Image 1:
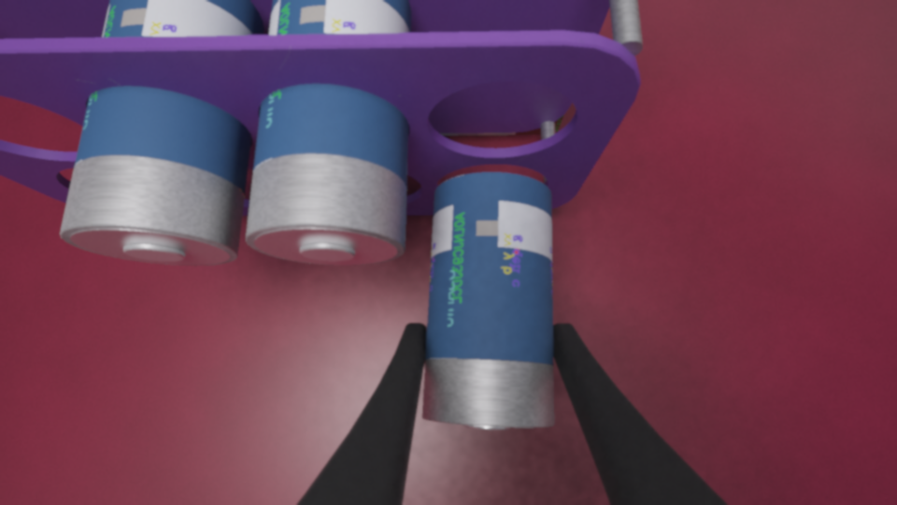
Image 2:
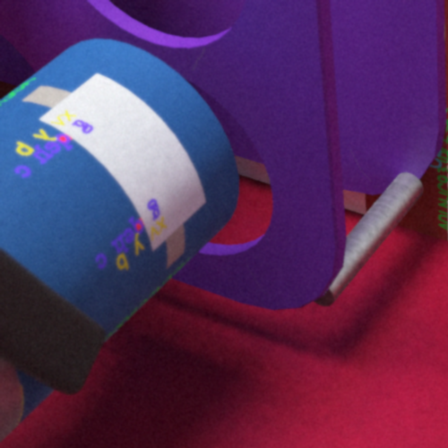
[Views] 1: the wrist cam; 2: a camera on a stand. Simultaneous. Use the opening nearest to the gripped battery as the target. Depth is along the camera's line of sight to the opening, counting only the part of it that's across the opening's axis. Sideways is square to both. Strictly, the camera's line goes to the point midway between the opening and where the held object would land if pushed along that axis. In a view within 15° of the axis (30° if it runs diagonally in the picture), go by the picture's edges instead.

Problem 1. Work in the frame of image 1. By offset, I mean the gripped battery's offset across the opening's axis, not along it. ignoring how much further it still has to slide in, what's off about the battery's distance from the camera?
it's too close

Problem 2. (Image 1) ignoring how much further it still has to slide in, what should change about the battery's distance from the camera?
make it farther

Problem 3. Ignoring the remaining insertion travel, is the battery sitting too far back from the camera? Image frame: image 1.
No.

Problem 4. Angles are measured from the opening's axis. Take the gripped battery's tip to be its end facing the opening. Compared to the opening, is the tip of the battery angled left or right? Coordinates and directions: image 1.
Right.

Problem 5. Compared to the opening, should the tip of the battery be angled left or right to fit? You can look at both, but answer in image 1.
Left.

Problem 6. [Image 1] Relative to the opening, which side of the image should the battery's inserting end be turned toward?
Left
